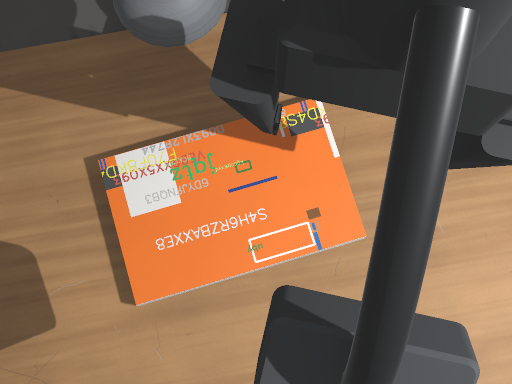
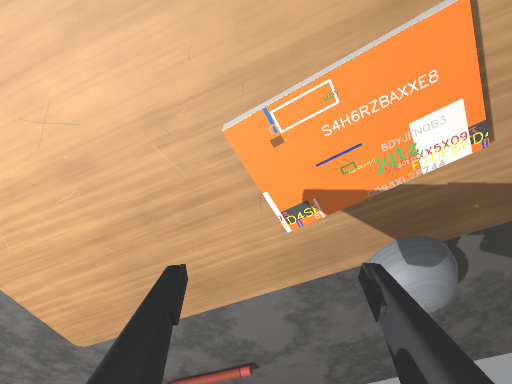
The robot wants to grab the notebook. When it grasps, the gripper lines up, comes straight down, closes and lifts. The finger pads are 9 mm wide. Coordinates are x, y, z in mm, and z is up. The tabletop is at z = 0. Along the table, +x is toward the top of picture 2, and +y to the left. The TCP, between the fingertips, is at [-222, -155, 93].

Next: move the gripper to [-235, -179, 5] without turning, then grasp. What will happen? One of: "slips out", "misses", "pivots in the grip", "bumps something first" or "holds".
bumps something first
